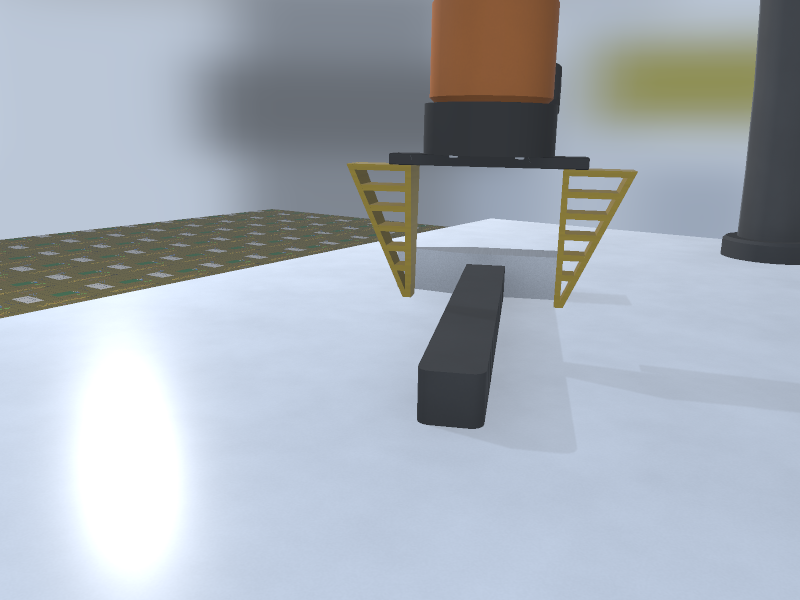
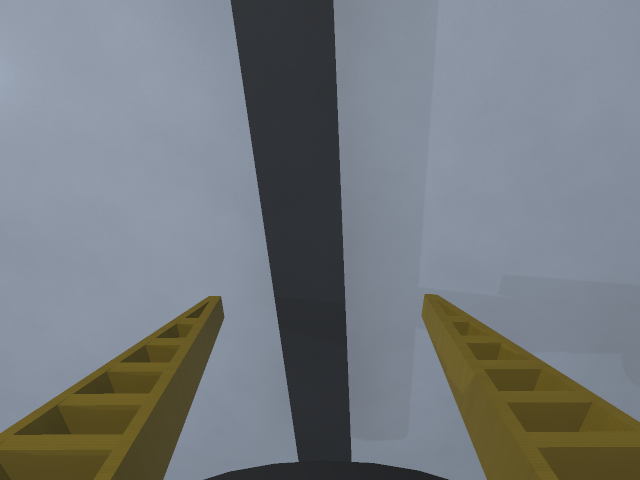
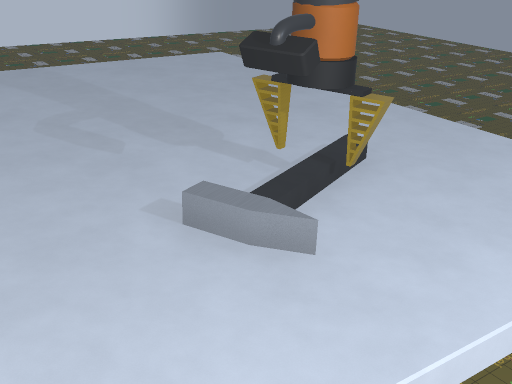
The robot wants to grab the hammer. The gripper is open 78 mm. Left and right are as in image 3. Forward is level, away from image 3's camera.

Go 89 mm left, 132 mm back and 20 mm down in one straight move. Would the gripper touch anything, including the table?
Yes
